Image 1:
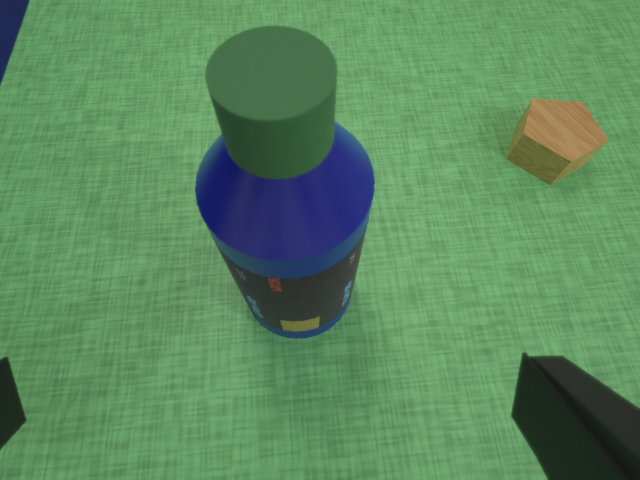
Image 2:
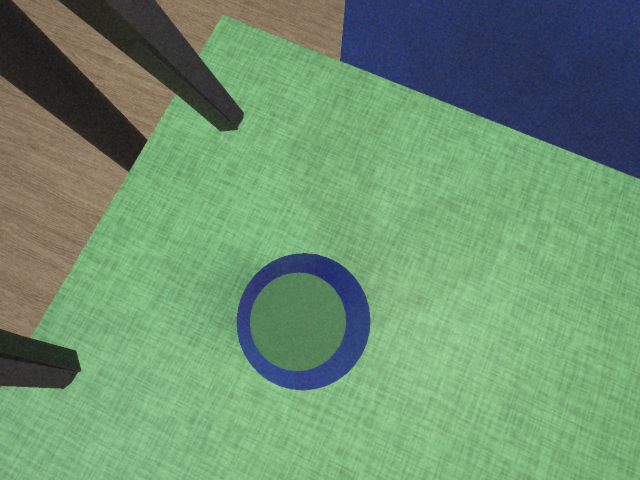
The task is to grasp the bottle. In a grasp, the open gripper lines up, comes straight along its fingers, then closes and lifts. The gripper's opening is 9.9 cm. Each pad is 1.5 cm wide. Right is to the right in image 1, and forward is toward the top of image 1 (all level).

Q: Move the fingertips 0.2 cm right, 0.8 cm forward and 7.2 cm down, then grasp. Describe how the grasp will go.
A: The fingers miss it, and close on air.

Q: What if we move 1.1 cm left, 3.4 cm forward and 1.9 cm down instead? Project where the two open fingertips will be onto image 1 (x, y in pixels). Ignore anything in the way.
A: [61, 267] and [419, 265]

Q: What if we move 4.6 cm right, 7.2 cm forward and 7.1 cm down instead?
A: [287, 232] and [516, 230]

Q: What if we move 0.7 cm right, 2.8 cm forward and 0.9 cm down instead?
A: [108, 275] and [505, 272]

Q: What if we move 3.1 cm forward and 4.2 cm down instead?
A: [135, 301] and [439, 299]

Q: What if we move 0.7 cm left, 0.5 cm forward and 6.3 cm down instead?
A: [122, 394] and [412, 391]

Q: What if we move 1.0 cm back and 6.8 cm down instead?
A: [141, 444] and [435, 441]
